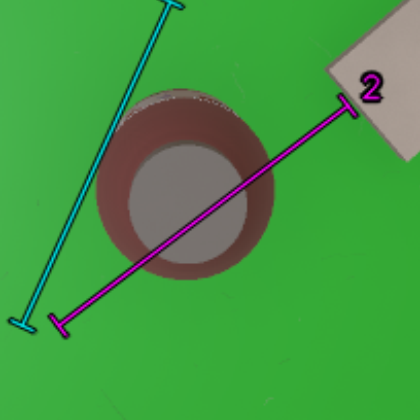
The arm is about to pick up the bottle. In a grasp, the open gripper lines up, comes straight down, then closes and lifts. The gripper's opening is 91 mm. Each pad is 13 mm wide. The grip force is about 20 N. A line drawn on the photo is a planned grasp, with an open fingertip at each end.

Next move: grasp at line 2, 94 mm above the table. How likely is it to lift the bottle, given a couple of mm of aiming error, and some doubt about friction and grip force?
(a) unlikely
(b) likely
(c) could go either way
b
